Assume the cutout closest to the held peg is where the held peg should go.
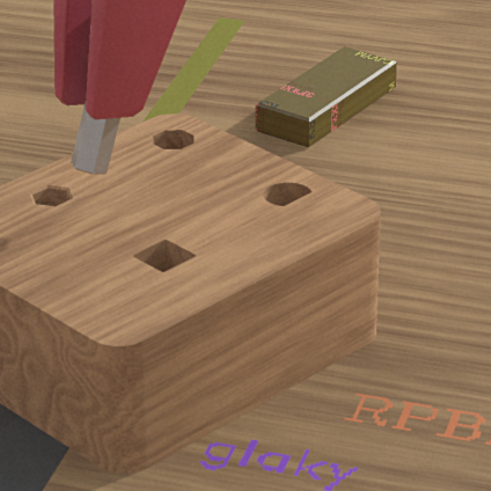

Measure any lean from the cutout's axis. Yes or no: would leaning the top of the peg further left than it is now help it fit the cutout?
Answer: yes

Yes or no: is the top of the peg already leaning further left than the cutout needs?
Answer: no

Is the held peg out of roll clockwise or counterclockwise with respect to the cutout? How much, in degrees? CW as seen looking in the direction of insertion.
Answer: 0°

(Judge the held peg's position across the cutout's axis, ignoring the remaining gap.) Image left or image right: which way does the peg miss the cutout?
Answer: Image right

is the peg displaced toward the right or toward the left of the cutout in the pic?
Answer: toward the right

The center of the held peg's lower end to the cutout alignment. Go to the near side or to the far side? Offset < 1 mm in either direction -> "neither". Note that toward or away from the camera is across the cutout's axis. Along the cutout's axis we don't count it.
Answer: Far side

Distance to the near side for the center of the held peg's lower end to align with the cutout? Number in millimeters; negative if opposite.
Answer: -9

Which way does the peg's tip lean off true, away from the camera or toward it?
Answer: Toward

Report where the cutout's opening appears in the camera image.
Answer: (51, 195)

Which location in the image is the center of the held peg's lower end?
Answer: (88, 169)

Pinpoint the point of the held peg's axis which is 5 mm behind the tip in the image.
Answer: (94, 144)

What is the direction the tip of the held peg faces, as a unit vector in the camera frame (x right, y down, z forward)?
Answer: [-0.23, 0.91, 0.33]

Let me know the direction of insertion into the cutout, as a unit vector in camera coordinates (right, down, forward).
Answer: [0.05, 0.83, 0.56]

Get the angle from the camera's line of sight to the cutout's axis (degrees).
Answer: 61

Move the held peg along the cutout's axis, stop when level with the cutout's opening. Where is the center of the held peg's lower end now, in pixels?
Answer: (90, 215)
